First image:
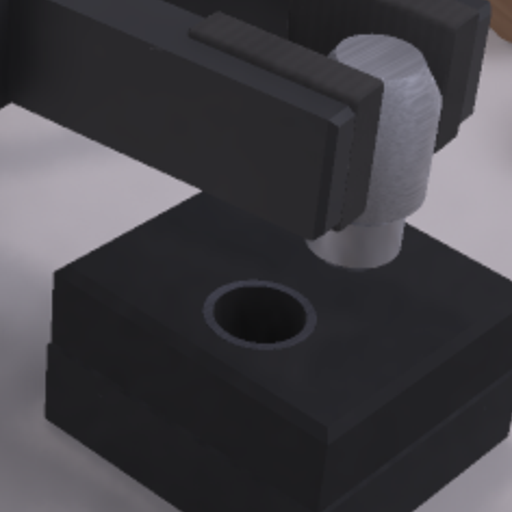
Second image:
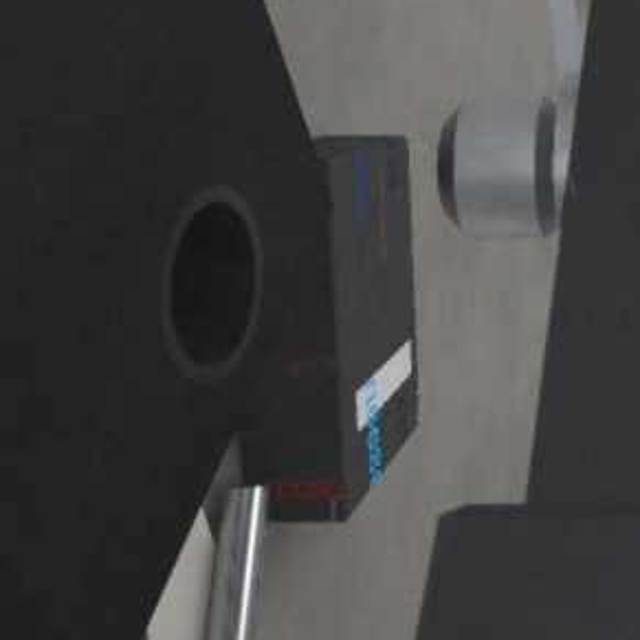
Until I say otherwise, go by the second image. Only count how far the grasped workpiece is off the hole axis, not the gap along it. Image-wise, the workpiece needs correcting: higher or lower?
Lower

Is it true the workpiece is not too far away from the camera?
No
